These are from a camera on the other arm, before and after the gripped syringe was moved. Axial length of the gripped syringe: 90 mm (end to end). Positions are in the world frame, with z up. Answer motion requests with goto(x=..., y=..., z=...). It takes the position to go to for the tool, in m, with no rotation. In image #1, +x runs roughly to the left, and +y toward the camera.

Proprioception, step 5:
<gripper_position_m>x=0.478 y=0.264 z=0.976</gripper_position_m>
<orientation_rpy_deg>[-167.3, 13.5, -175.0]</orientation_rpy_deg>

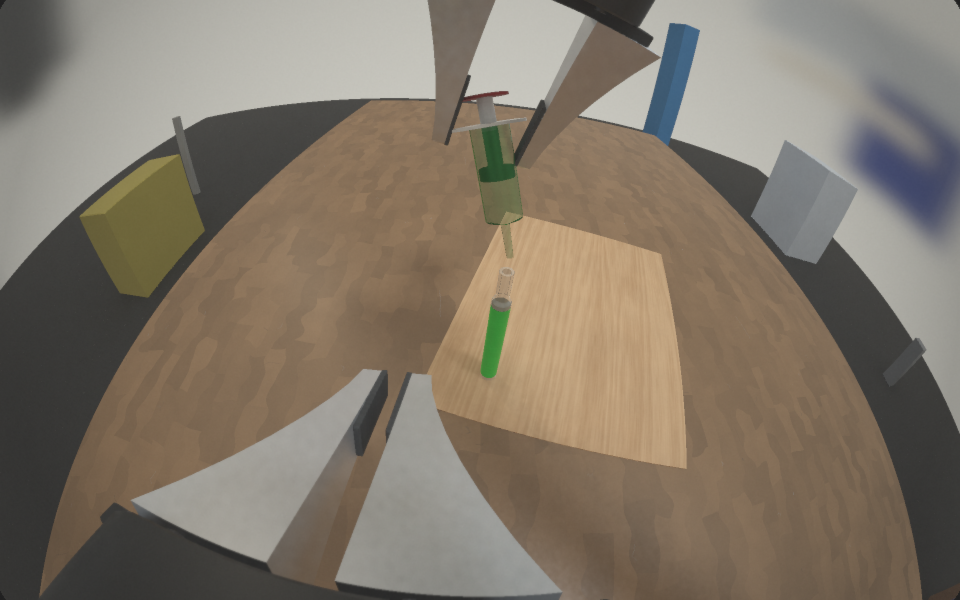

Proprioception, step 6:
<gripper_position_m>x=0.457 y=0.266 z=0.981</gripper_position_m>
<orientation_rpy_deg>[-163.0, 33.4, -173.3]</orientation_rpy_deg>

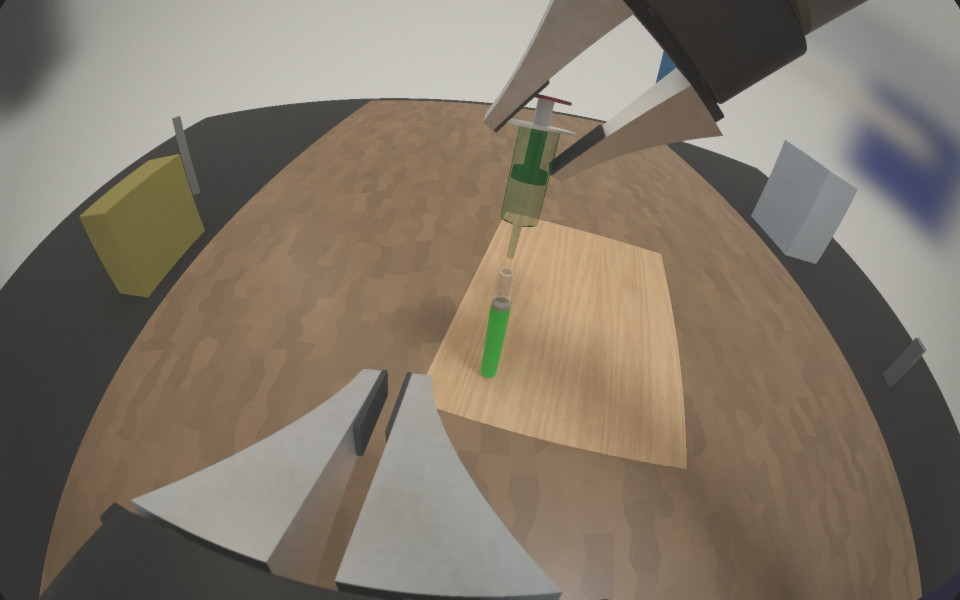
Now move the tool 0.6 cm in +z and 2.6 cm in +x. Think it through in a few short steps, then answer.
Now at x=0.457 y=0.266 z=0.981
Move by x=0.026 y=0.000 z=0.006
x: 0.457 + 0.026 = 0.483
y: 0.266 + 0.000 = 0.266
z: 0.981 + 0.006 = 0.987
Final answer: goto(x=0.483, y=0.266, z=0.987)

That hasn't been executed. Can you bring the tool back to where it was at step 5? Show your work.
Now at x=0.457 y=0.266 z=0.981
Move by x=0.021 y=-0.002 z=-0.005
x: 0.457 + 0.021 = 0.478
y: 0.266 - 0.002 = 0.264
z: 0.981 - 0.005 = 0.976
Final answer: goto(x=0.478, y=0.264, z=0.976)
